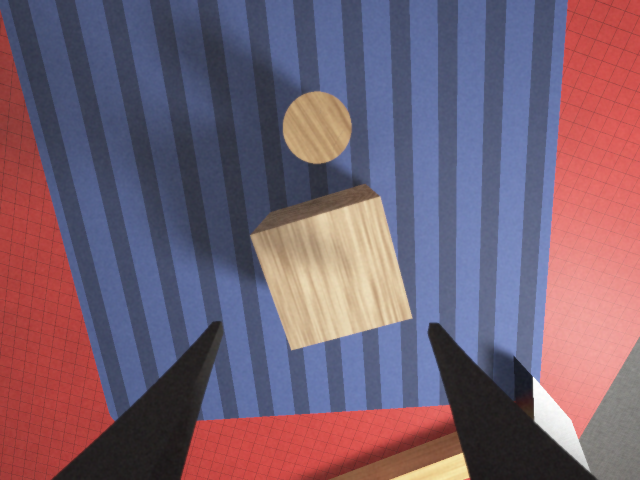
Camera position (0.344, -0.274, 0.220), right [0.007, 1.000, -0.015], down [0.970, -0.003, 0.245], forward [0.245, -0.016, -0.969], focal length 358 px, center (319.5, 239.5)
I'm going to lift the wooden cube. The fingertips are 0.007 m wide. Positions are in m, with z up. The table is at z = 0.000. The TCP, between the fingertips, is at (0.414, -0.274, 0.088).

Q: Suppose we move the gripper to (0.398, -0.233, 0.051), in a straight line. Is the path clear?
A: No.
